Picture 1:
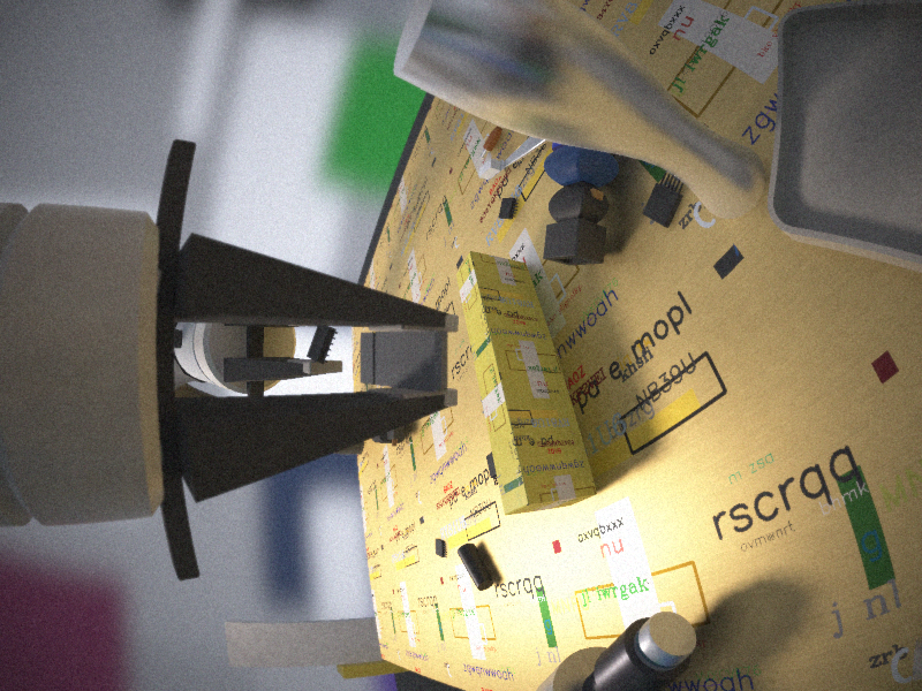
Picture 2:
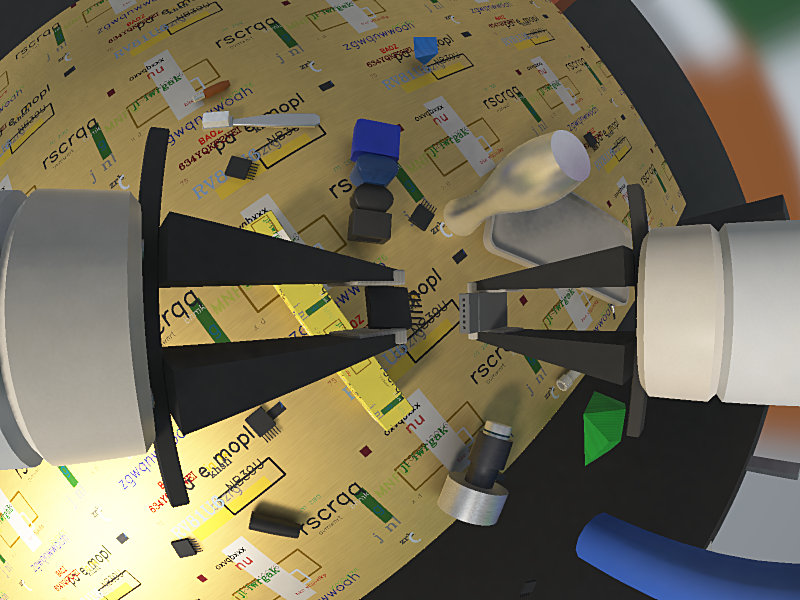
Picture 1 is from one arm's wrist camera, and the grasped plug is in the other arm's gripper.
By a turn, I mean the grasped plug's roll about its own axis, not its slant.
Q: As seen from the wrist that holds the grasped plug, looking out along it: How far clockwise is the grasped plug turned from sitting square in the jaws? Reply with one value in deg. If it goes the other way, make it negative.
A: -19
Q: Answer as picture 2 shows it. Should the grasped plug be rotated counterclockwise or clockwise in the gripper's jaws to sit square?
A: clockwise
